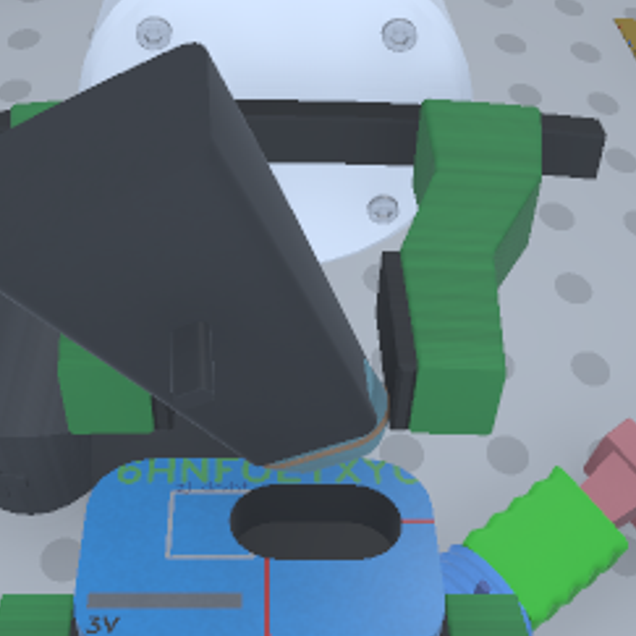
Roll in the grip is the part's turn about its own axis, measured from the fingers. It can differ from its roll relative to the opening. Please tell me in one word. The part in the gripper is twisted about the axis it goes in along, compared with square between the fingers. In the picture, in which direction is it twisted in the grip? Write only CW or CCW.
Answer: CCW

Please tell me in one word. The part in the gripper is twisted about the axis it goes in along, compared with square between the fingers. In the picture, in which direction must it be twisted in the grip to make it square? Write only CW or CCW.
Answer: CW

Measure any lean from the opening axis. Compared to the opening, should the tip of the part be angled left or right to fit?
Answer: Left.

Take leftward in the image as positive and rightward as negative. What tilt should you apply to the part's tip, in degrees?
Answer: 25°

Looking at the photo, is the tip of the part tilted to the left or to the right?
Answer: To the right.

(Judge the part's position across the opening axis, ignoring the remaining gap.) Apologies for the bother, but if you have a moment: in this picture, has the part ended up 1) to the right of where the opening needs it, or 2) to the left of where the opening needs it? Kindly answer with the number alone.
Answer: 1

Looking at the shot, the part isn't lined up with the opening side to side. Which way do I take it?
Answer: Left

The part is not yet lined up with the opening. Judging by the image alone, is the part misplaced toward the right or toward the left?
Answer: Toward the right

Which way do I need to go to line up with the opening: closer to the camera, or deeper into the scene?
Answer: Closer to the camera.

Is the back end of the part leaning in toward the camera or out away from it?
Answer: toward

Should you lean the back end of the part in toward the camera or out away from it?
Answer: away

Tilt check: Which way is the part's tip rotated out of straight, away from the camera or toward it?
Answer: The tip is rotated 18° away from the camera.
